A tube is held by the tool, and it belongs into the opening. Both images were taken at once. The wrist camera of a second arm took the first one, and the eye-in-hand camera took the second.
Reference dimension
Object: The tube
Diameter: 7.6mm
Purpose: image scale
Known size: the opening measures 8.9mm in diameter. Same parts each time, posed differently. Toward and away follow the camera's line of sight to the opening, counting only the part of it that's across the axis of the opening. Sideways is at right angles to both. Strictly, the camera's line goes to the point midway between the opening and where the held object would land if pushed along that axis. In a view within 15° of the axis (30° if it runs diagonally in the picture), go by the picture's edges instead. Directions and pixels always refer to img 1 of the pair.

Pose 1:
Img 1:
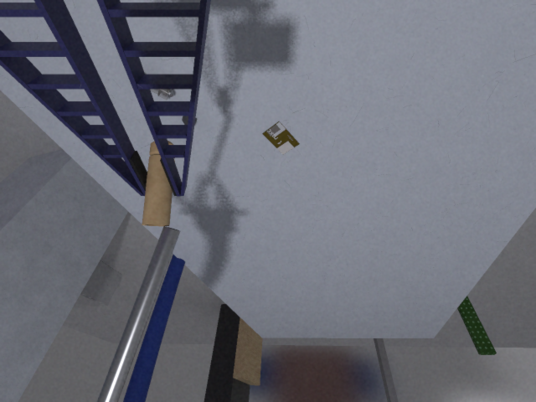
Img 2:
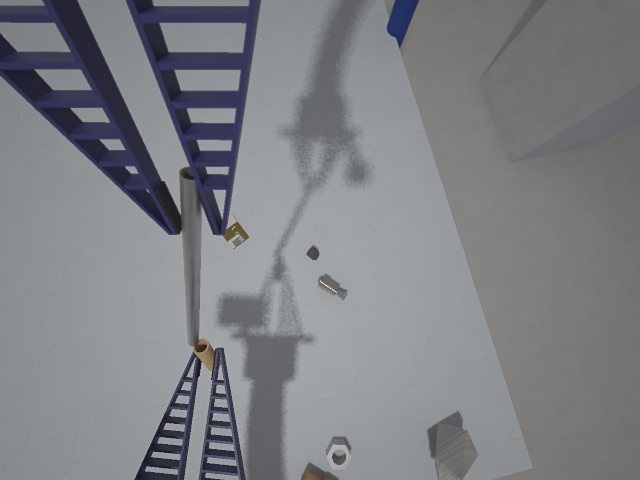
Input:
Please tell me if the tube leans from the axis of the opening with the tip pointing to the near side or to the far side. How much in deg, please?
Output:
7° to the near side

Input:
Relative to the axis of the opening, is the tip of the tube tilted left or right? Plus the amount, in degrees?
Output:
15° right

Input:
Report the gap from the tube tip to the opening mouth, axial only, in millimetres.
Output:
1.3

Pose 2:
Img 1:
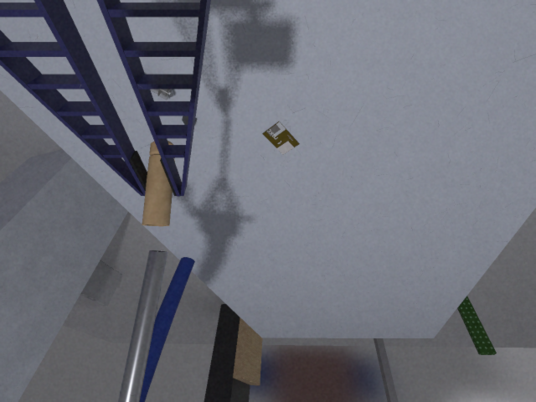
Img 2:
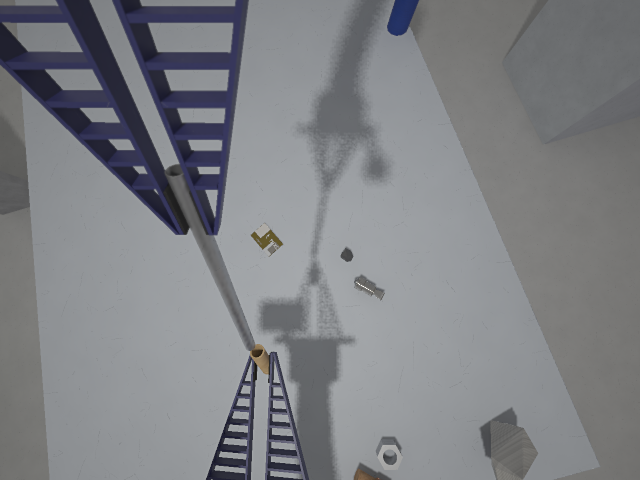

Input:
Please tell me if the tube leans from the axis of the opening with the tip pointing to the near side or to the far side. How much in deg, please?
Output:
3° to the near side

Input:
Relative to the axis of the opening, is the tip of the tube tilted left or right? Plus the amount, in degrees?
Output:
6° right

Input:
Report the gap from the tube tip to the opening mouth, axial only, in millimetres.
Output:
11.2
